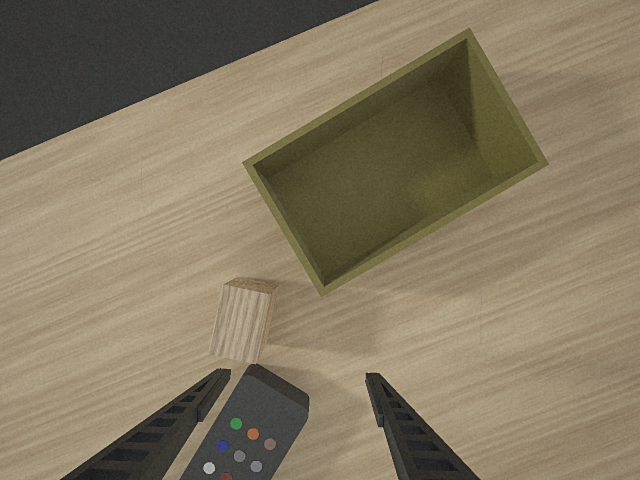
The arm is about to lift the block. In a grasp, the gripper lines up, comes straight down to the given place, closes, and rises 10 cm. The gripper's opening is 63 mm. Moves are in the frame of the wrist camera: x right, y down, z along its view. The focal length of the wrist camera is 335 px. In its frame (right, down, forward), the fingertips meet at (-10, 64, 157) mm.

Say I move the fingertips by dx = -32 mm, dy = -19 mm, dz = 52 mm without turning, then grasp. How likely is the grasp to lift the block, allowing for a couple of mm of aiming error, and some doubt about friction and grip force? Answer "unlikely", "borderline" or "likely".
likely

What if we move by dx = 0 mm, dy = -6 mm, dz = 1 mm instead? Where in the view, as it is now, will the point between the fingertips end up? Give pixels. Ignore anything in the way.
(298, 363)

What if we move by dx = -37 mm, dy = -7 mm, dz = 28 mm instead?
(233, 342)
